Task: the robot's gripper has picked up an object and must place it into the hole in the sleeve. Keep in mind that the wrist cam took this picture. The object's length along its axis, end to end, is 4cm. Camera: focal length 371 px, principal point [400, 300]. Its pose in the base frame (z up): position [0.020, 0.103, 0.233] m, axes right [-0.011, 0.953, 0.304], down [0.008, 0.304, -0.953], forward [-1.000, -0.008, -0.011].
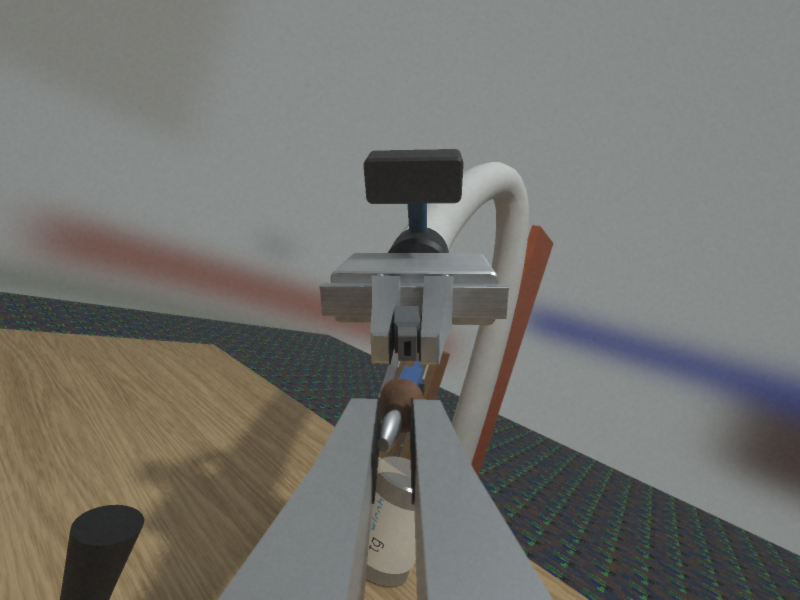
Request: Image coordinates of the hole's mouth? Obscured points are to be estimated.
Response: [407, 348]

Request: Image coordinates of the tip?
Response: [418, 368]

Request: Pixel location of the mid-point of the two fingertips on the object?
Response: [395, 418]

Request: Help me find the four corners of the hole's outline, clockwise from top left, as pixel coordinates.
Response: [404, 341], [410, 341], [411, 356], [404, 356]

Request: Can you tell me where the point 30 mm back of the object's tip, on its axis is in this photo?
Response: [394, 420]

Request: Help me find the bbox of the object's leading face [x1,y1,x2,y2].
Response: [415, 360, 421, 375]

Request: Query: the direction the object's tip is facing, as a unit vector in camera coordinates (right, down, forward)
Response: [0.25, -0.29, 0.92]

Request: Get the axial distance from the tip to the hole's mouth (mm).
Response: 10.5 mm

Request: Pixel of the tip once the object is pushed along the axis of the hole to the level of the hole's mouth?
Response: [417, 354]

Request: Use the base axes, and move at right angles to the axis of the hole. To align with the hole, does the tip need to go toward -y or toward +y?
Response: -y

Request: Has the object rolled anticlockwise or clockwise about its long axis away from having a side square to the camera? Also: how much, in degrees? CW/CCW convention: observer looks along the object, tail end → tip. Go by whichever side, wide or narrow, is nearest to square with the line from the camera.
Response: anticlockwise, 20°

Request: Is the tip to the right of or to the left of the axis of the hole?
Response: right

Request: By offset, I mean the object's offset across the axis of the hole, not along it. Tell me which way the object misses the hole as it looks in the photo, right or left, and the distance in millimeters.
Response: Right, 3.3 millimeters

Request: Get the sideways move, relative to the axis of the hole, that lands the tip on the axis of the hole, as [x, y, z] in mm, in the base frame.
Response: [0.7, -3.9, 0.9]

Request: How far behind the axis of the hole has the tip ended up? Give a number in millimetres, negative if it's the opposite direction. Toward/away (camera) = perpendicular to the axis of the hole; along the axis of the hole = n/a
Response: 2.4

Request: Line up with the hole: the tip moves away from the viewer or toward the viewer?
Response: toward

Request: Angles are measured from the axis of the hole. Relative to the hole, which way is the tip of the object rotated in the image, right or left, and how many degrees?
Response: Right, 14 degrees

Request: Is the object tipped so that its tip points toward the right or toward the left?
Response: Its tip points toward the right.

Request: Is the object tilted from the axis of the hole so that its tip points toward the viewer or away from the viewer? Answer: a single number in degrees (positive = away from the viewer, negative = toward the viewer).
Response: 1

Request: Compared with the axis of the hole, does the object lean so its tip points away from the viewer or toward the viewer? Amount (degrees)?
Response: away, 1°

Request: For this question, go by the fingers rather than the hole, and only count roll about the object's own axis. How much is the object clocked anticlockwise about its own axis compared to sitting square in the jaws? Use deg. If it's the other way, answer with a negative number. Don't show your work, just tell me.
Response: 0
